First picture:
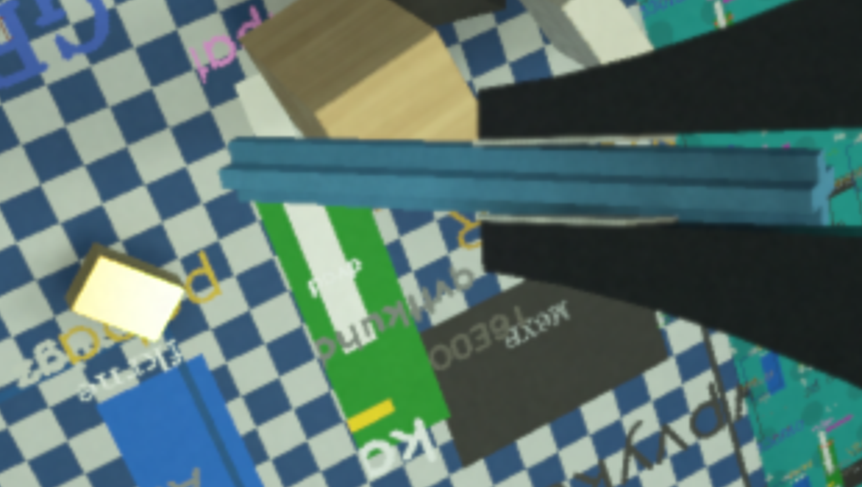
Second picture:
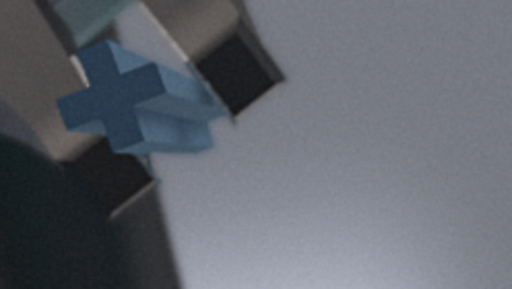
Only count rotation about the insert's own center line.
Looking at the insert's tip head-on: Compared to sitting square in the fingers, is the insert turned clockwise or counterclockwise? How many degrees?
17° clockwise
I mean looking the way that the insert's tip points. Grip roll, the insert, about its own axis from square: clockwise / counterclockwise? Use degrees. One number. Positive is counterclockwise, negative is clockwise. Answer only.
17
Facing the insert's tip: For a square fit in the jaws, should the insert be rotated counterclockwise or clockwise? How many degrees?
17° counterclockwise
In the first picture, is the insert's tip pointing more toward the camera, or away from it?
Away
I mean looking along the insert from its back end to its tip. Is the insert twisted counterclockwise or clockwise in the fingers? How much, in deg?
17° counterclockwise
